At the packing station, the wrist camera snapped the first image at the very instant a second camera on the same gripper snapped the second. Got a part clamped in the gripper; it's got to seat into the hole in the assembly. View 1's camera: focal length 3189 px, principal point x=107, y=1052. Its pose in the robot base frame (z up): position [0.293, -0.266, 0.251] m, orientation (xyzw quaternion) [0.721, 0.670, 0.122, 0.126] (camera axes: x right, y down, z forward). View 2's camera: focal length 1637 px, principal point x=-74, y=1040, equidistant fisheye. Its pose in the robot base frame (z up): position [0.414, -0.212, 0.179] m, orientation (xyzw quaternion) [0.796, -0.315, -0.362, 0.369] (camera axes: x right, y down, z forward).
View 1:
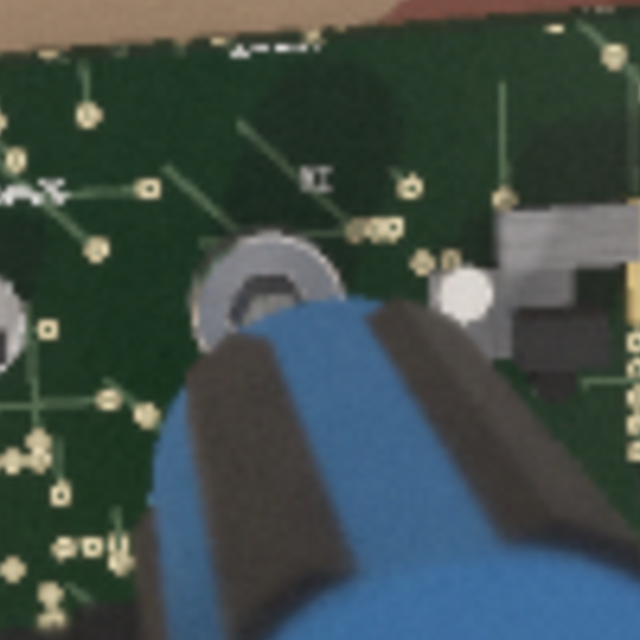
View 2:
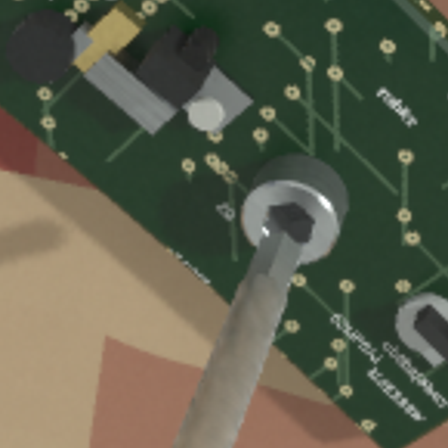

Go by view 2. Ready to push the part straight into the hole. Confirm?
Yes. It's lined up and straight, so push it straight in.
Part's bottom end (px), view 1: x=274, y=327
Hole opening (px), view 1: x=269, y=313
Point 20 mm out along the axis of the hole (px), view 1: x=285, y=351
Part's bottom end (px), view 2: x=280, y=249
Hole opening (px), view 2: x=289, y=224
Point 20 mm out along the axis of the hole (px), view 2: x=253, y=314
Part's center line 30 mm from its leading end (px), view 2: x=221, y=399
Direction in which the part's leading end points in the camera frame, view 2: [0.34, -0.82, 0.47]
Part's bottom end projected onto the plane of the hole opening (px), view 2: x=290, y=223
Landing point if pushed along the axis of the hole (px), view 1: x=269, y=316
